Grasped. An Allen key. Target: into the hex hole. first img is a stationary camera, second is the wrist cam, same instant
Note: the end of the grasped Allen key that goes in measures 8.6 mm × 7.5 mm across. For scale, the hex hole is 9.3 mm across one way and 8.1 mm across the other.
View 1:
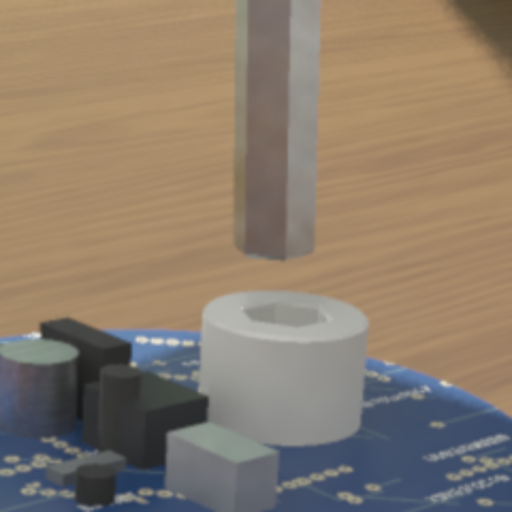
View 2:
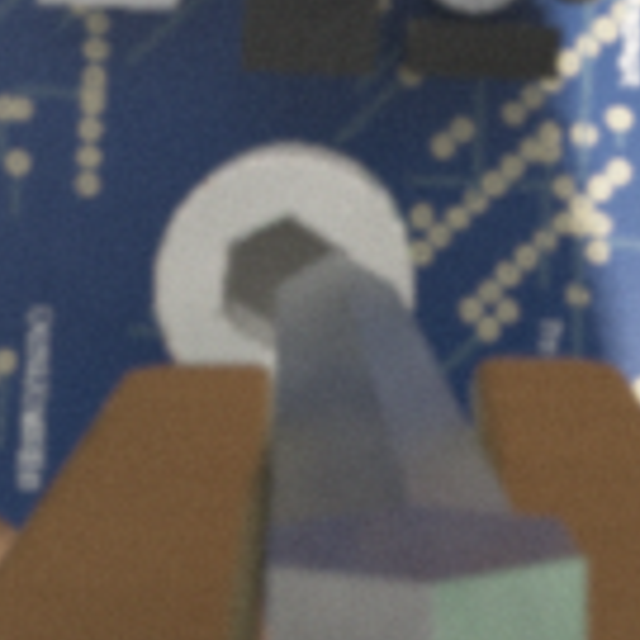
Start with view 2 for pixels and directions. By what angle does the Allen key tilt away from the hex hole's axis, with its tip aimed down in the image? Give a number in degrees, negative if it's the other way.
1
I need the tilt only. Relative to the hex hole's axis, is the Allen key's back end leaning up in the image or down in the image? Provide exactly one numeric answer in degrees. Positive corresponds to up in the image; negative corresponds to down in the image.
1
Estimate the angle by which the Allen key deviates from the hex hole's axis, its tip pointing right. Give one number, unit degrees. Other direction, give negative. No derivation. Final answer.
-2
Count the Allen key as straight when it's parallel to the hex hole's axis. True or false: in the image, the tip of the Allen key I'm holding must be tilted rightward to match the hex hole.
True
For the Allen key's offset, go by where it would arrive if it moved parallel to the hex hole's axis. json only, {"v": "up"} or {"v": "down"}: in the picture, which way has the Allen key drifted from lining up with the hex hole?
{"v": "down"}
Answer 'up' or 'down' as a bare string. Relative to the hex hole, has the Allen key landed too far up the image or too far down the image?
down
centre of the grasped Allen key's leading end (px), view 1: (273, 252)
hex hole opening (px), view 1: (286, 313)
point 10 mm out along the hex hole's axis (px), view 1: (292, 217)
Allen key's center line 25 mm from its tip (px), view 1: (277, 5)
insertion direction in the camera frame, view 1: [-0.07, 0.93, 0.37]
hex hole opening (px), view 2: (284, 286)
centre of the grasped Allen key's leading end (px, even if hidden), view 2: (336, 318)
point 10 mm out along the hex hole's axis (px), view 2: (277, 308)
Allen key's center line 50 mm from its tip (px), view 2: (368, 472)
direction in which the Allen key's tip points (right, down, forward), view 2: [-0.06, 0.13, 0.99]
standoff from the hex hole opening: 5.4 mm
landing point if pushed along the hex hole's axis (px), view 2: (337, 306)
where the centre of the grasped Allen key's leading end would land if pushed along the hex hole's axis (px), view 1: (270, 302)
